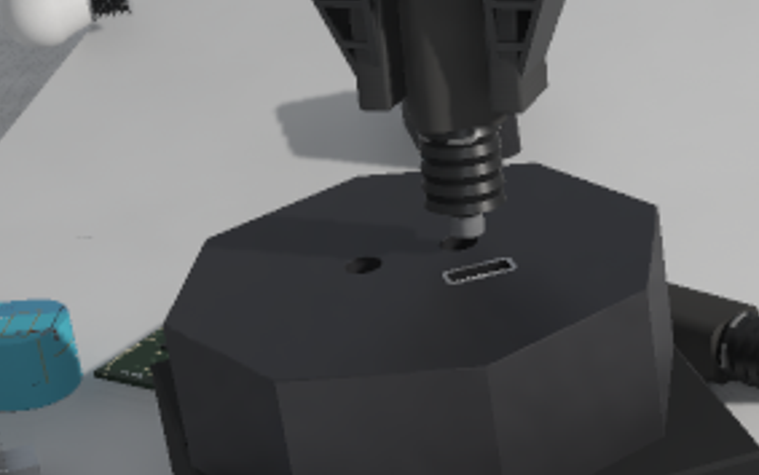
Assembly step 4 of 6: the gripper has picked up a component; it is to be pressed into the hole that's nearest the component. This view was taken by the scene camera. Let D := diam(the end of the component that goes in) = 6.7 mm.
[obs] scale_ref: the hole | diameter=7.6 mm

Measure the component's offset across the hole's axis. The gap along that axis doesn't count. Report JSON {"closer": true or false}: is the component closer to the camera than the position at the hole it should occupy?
{"closer": true}

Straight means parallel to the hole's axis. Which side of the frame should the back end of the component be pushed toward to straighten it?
Left

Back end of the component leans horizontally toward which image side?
Right

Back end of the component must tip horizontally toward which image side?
Left

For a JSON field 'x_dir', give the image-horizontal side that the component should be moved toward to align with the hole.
left

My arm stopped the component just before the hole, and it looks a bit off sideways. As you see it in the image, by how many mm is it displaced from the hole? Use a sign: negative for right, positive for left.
-2.0 mm

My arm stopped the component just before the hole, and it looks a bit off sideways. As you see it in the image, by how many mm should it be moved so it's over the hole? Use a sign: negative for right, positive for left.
+2.0 mm

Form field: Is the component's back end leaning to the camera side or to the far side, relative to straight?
The back end leans 4° to the far side.

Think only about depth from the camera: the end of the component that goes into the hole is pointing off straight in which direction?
Toward the camera
